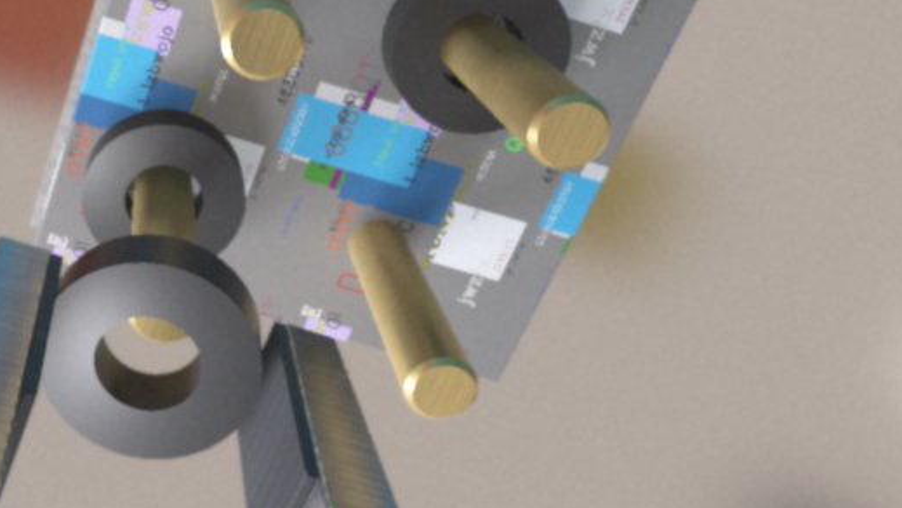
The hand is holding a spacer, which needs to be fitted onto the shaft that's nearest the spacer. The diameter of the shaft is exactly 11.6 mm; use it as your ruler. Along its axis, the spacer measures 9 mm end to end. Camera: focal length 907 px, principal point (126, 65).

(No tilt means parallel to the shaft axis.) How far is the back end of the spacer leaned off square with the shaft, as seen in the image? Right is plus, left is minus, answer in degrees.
-5°
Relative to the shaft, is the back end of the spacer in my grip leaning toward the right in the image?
No
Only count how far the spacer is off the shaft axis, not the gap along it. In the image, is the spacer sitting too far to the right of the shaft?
No
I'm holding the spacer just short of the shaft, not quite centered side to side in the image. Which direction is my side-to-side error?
Leftward.
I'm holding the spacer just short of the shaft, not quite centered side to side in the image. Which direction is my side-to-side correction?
Rightward.
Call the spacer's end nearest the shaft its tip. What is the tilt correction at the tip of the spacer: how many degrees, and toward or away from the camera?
2° toward the camera
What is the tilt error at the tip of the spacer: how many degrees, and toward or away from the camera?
2° away from the camera
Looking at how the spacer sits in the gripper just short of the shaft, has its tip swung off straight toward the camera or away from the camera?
Its tip has swung 2° away from the camera.
